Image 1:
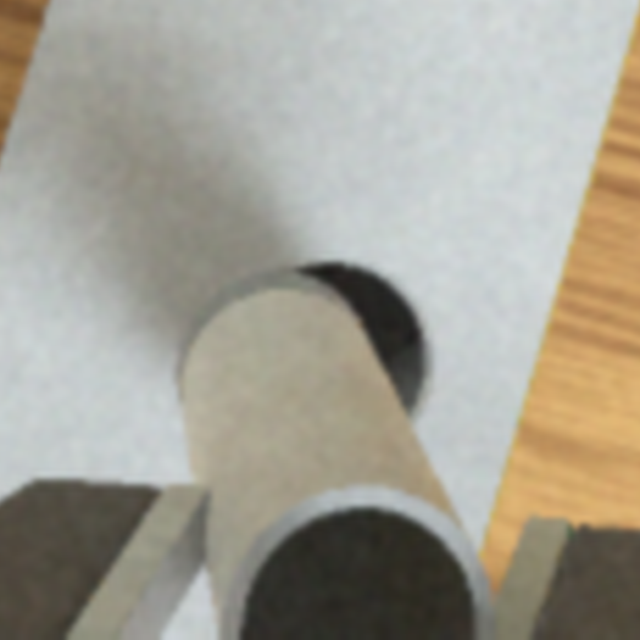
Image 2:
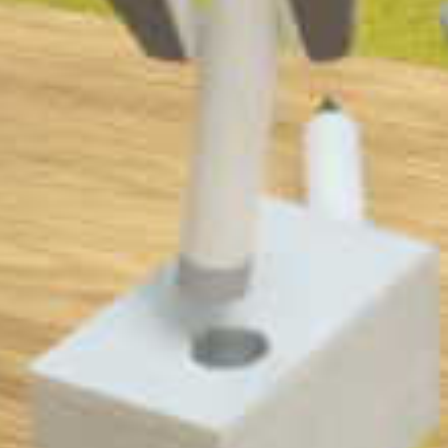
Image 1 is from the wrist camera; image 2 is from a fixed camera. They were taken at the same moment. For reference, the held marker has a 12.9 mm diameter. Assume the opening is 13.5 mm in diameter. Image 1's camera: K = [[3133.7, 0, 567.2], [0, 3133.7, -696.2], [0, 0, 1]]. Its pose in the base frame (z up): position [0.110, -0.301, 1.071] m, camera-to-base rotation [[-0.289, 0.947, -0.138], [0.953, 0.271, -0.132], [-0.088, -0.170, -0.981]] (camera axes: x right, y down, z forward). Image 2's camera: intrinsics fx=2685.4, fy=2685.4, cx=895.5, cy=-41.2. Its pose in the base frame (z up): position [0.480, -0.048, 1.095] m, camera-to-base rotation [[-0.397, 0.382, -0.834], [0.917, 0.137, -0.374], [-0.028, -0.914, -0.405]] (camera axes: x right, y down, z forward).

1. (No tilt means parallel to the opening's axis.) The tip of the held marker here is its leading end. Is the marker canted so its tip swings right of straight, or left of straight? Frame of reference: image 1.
Left
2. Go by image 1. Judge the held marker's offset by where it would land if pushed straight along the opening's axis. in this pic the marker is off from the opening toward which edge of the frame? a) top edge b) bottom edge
a
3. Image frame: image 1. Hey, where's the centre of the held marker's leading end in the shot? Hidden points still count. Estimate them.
x=272, y=367
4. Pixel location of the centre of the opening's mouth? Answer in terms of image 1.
x=330, y=361
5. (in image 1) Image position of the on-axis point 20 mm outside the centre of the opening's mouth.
x=305, y=420
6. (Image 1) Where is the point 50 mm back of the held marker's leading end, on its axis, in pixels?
x=332, y=549
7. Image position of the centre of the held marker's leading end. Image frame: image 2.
x=212, y=288
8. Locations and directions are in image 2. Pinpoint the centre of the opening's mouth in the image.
x=229, y=345
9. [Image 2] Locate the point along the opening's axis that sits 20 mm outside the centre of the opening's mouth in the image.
x=223, y=250
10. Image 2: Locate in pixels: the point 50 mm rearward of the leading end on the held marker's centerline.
x=240, y=45
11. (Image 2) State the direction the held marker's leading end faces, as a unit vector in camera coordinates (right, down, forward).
[-0.21, 0.87, 0.44]
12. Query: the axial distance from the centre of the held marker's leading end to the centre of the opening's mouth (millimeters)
10.8 mm
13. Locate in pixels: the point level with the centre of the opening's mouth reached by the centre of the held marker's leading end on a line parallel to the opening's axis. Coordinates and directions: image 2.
x=215, y=339
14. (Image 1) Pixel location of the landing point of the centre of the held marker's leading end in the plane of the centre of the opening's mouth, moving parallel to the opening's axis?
x=287, y=338
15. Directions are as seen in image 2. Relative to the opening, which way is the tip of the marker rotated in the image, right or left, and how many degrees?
Left, 9 degrees
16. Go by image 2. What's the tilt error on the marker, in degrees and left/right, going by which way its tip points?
9° left
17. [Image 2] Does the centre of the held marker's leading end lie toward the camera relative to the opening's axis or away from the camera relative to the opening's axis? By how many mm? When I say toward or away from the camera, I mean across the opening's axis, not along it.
away, 2.6 mm
